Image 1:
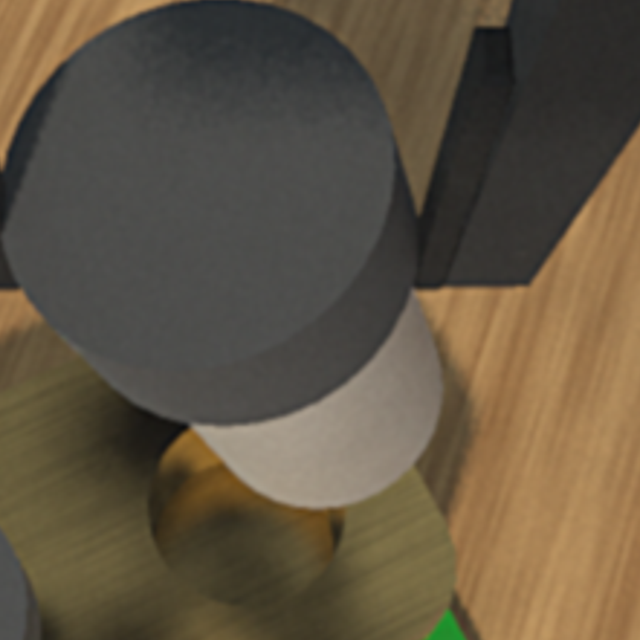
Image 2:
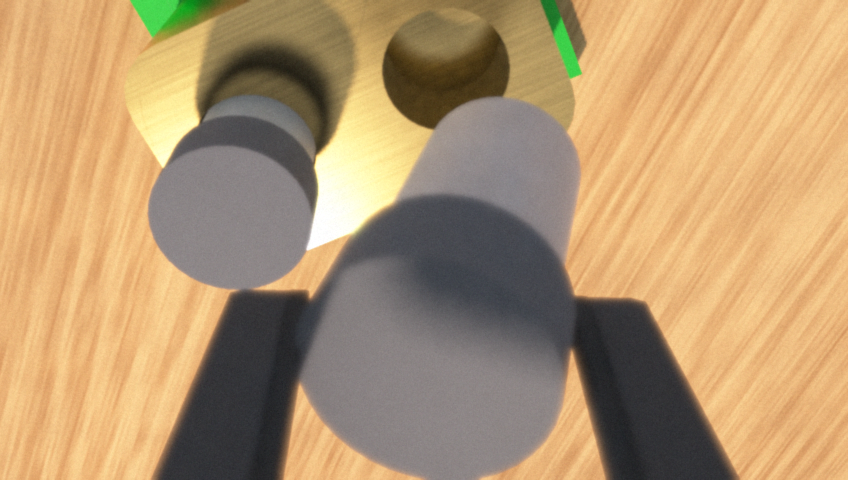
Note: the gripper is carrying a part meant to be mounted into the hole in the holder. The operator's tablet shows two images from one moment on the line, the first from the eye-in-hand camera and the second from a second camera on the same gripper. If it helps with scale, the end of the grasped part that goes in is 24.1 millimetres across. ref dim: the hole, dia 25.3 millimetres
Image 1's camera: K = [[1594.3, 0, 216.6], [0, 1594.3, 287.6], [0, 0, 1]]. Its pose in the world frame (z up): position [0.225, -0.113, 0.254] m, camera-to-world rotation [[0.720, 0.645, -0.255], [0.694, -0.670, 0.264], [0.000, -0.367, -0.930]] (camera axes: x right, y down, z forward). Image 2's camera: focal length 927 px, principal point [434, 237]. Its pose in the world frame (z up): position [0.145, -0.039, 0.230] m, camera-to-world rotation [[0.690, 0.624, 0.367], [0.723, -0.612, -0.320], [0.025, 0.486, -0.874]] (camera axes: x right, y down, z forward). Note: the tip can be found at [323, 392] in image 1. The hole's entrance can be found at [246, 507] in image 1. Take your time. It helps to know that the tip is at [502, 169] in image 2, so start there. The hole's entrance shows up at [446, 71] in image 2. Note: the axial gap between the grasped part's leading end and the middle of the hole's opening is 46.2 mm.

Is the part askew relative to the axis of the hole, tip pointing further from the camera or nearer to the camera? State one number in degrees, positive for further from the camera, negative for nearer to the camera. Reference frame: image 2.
2
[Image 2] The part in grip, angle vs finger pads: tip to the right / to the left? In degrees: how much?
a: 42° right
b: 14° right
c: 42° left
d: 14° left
b
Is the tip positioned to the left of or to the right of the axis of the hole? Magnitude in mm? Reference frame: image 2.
Right, 6.9 mm
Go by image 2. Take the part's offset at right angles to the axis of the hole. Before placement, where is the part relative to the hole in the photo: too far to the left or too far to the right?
It's too far to the right.
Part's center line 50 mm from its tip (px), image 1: [200, 191]
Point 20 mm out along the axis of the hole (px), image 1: [249, 465]
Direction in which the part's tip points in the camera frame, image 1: [0.24, 0.35, 0.91]
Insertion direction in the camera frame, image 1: [0.00, 0.37, 0.93]
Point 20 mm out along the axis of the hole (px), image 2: [450, 108]
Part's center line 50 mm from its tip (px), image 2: [431, 360]
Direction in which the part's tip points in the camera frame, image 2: [0.21, -0.47, 0.85]
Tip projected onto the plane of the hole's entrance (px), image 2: [481, 70]
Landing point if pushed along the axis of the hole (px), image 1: [301, 503]
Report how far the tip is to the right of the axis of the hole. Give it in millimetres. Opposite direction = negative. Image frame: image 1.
6.9
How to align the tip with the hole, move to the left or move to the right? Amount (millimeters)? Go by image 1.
Left, 6.9 mm
